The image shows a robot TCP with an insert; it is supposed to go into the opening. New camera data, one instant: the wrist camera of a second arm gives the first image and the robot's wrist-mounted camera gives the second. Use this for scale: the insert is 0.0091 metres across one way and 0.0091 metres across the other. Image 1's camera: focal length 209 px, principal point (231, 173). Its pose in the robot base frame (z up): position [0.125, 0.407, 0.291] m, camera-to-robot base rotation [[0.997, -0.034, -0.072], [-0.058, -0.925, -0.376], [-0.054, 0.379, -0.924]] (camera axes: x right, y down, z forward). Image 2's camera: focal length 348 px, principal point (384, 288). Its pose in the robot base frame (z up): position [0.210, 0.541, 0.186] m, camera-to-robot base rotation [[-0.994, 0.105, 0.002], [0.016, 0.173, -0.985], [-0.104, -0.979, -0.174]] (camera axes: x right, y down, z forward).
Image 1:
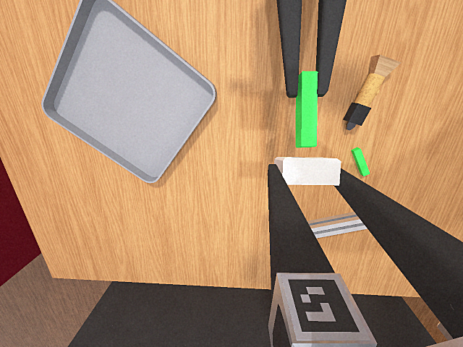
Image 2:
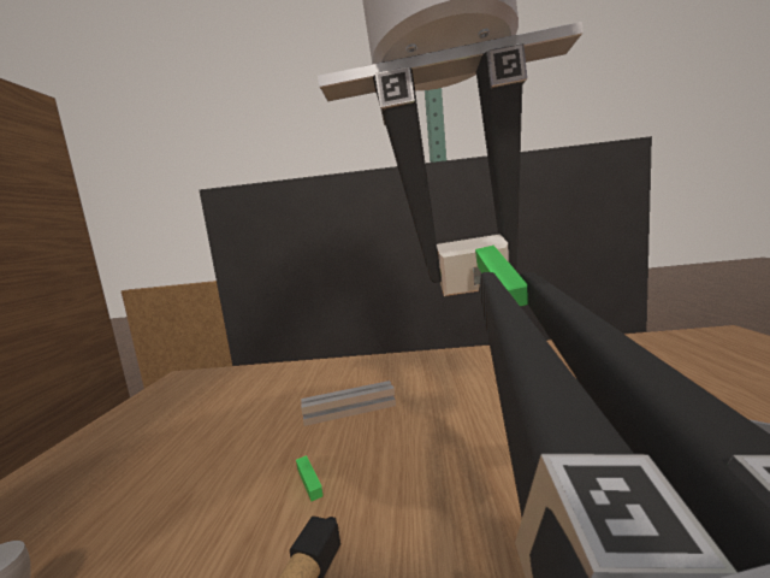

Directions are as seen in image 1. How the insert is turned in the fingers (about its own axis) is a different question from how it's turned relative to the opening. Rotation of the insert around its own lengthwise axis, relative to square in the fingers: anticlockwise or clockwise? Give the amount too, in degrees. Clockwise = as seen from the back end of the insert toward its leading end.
13° anticlockwise

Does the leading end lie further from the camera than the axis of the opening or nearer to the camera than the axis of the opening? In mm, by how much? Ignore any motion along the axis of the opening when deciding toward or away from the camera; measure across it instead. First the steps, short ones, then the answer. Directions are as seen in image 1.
Image 1: leading end at (305, 147), opening at (297, 157)
Image 2: leading end at (485, 255), opening at (484, 275)
Let g be the gap along the axis, d the offset away from image 1's camera, and s the offset to the right in image 1
s ≈ 4.8 mm
In image 1 it looks 6.1 mm out along the axis: 1.0 g + 0.03 d = 6.1
In image 2 it looks 5.3 mm across the axis (right is positive): -0.68 d - 0.73 s = 5.3
Solving: g = 6.5 mm, d = -12.9 mm
Answer: 12.9 mm nearer

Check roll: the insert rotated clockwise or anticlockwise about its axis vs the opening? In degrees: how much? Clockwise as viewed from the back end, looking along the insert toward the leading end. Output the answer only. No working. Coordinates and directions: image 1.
4° anticlockwise

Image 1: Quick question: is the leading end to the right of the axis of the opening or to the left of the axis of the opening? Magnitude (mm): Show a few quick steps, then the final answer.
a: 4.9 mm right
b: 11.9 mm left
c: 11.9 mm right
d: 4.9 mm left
Leading end at (305, 147), opening at (297, 157)
Gap along the axis ≈ 6.4 mm
Pushed straight in, it lands at (305, 158)
Its miss has a component of 8.1 px to the right
Scale that way ≈ 1.67 px/mm
Offset = 8.1 / 1.67 = 4.9 mm
Answer: a
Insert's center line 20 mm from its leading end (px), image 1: (306, 112)
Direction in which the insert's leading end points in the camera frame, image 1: [0.01, 1.00, 0.07]
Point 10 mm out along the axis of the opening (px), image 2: (489, 283)
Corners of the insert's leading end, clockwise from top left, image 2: (476, 249), (492, 245), (493, 260), (477, 264)
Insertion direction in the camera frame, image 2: [0.01, -0.44, 0.90]
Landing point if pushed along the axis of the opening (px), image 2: (481, 250)

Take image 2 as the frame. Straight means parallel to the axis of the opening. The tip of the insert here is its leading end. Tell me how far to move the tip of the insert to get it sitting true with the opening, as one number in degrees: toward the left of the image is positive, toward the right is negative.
-2°

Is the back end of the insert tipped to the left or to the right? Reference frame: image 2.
right

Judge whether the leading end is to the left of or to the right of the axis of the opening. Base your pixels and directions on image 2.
Left

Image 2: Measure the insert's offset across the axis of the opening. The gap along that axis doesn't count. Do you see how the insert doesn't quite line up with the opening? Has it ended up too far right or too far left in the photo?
It's ended up too far left.
